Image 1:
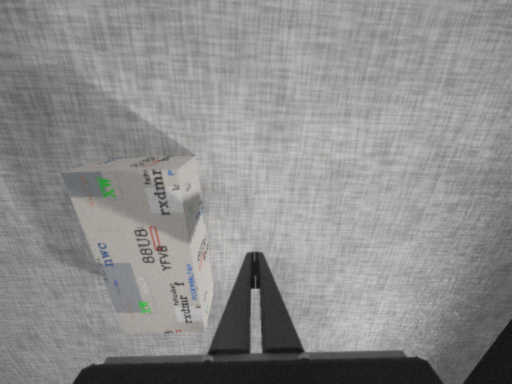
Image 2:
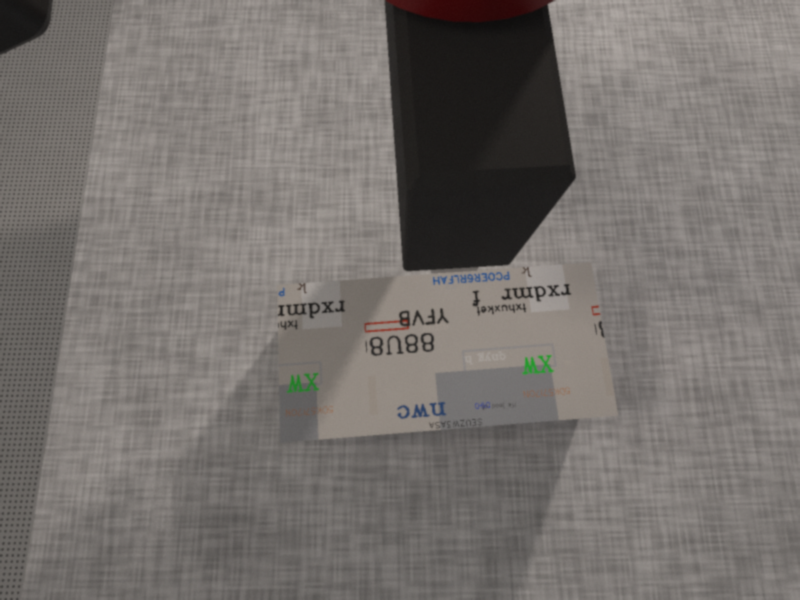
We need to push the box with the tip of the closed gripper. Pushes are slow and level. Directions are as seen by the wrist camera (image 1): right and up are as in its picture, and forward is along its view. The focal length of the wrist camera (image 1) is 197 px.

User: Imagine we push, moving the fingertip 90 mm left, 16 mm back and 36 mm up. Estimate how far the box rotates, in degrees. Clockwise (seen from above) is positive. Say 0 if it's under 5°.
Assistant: -38
